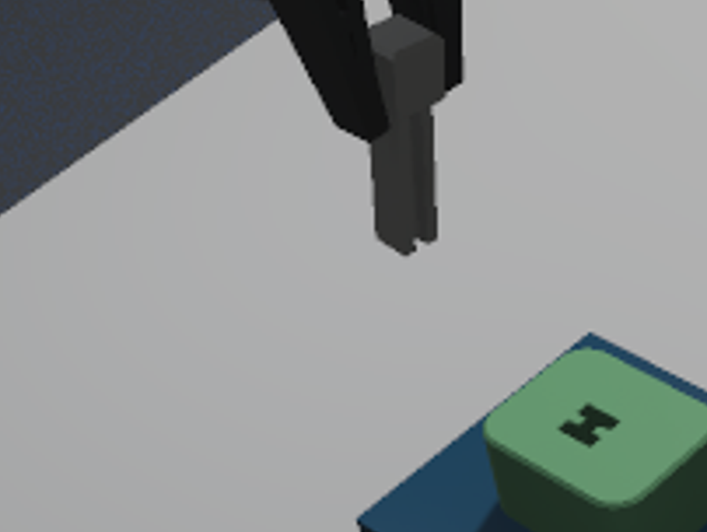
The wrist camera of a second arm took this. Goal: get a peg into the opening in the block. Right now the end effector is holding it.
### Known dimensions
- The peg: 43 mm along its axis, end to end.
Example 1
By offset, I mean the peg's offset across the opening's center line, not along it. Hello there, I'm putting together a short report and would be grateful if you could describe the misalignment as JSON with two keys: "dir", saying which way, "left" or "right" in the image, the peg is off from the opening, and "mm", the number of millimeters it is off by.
{"dir": "left", "mm": 26.1}

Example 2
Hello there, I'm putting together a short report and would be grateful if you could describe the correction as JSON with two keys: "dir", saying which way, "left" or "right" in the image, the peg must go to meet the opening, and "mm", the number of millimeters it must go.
{"dir": "right", "mm": 26.1}

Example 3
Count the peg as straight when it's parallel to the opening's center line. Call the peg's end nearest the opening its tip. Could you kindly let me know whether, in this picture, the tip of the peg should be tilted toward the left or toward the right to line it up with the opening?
The tip should be tilted toward the right.

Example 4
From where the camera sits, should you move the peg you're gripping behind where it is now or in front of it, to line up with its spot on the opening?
In front

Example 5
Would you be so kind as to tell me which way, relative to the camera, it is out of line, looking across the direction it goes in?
Away from the camera
